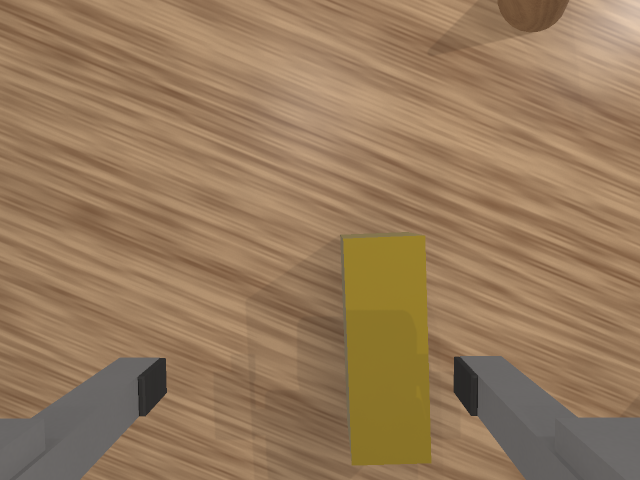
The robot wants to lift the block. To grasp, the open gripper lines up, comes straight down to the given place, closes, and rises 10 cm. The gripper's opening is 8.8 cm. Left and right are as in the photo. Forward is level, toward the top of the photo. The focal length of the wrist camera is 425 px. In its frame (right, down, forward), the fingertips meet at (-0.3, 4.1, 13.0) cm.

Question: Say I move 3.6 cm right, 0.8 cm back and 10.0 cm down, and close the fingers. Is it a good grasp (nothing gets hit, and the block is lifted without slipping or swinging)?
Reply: Yes

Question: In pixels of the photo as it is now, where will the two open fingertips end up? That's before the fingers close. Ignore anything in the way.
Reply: (302, 320) and (465, 319)

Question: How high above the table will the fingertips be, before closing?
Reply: 3.9 cm

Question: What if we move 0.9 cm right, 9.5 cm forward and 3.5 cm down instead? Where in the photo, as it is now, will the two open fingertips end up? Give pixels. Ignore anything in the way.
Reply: (219, 94) and (452, 91)

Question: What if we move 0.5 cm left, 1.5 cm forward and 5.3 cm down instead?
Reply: (201, 295) and (405, 293)
